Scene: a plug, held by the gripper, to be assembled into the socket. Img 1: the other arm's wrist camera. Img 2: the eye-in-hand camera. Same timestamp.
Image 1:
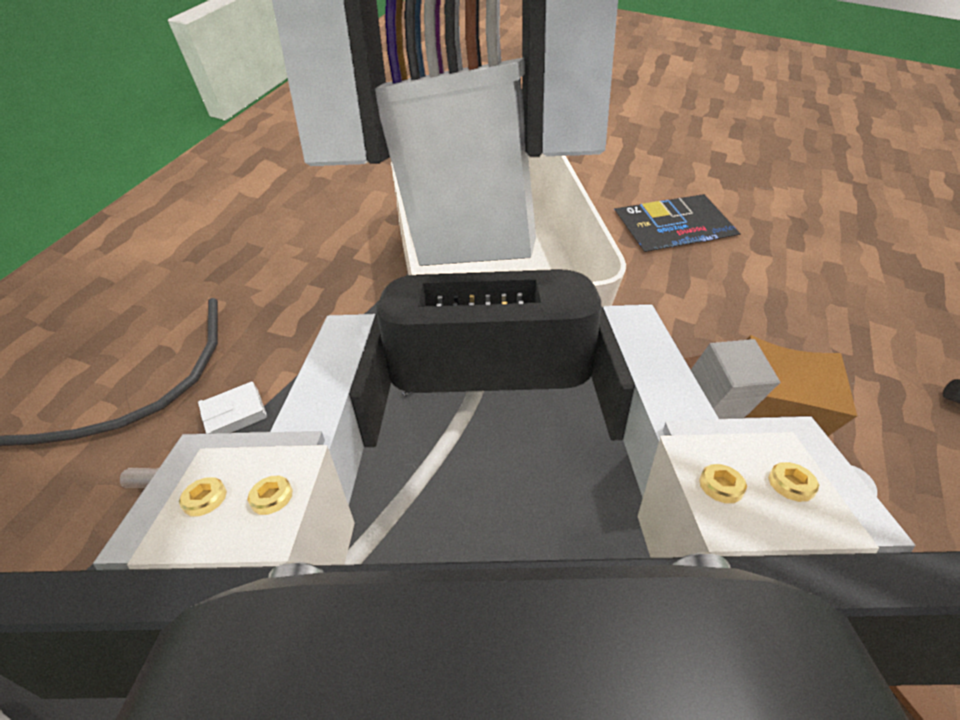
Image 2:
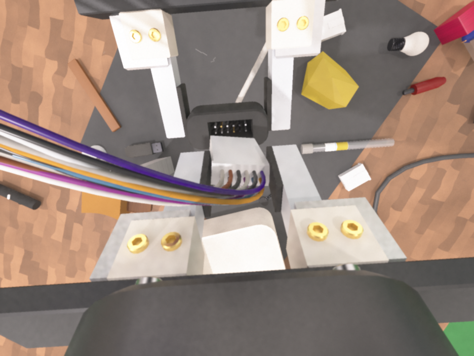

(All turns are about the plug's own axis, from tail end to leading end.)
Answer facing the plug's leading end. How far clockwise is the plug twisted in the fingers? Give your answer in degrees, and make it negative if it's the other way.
-11
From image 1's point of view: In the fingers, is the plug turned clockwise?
Yes
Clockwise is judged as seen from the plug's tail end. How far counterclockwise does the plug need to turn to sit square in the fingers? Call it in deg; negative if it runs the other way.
11
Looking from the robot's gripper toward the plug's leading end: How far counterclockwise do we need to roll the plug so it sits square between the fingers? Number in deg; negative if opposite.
11
